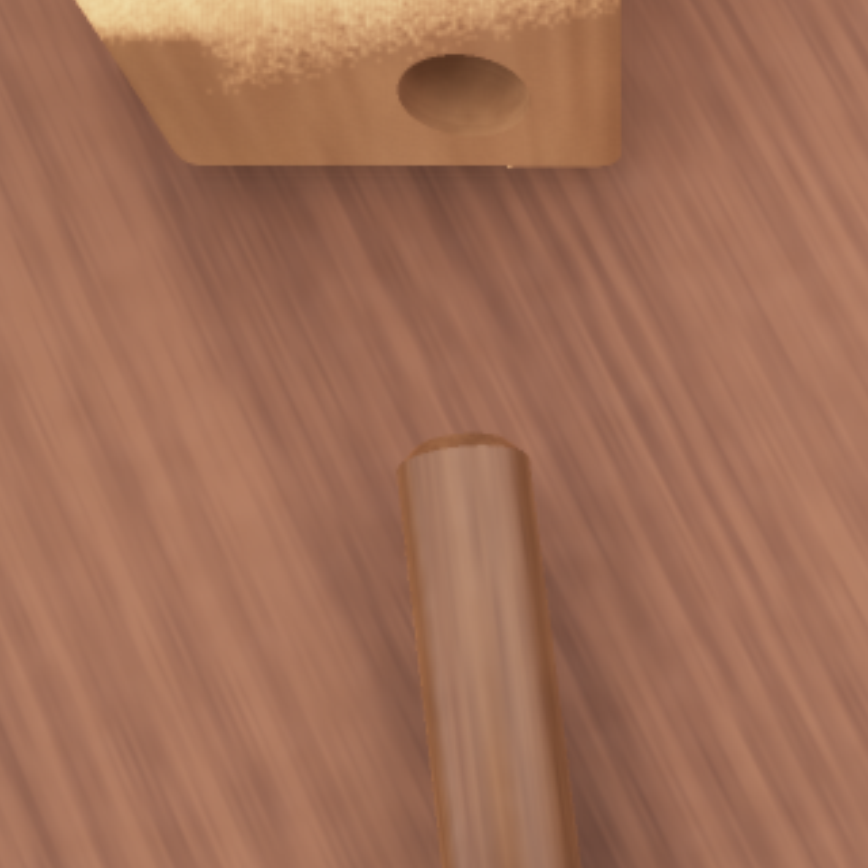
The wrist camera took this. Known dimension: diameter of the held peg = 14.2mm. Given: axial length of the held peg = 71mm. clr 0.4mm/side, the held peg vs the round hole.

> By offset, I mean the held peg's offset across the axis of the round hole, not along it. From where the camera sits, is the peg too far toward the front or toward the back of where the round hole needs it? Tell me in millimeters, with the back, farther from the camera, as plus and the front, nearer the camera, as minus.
-0.9 mm
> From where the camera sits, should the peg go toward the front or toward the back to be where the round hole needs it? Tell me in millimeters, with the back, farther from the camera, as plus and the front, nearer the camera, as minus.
+0.9 mm
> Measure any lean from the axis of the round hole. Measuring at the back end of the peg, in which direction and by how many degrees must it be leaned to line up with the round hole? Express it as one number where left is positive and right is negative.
+7.7°
